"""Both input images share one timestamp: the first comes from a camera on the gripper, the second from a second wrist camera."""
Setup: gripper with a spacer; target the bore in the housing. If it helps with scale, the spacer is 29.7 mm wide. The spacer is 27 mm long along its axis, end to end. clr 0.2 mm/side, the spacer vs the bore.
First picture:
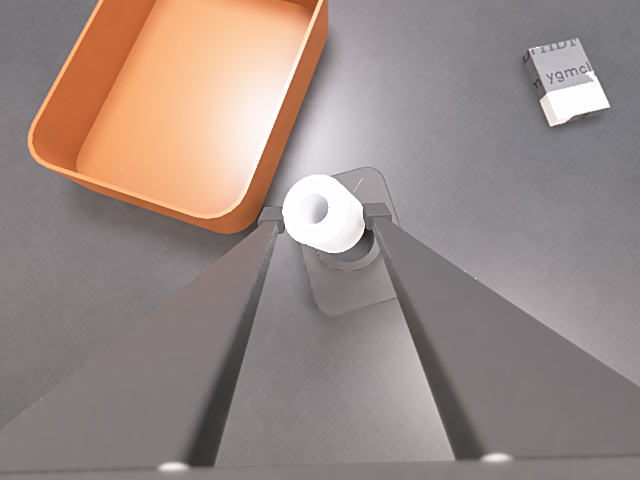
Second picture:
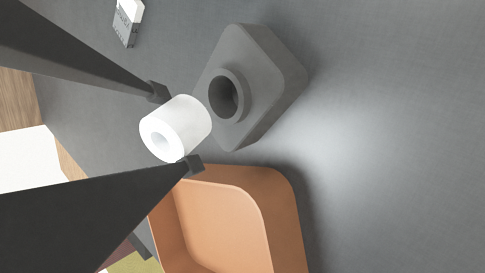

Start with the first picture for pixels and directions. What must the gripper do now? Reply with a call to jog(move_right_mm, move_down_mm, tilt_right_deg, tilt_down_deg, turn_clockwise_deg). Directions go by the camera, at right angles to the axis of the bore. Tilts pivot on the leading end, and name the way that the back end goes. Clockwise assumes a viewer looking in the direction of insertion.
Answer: jog(7.8, 0.2, 21, -1, 0)
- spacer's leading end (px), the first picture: (335, 222)
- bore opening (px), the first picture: (348, 235)
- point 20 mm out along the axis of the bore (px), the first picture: (350, 227)
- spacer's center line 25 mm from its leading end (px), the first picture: (315, 209)
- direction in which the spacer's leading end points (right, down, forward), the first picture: [0.37, 0.17, 0.91]
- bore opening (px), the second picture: (222, 97)
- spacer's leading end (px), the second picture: (190, 116)
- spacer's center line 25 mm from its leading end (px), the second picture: (162, 139)
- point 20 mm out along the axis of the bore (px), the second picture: (199, 102)
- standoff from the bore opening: 30.5 mm
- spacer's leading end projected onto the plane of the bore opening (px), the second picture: (227, 107)
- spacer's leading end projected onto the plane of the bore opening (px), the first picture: (334, 235)
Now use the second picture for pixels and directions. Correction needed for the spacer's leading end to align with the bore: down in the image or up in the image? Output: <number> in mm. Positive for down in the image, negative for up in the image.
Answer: -7.5
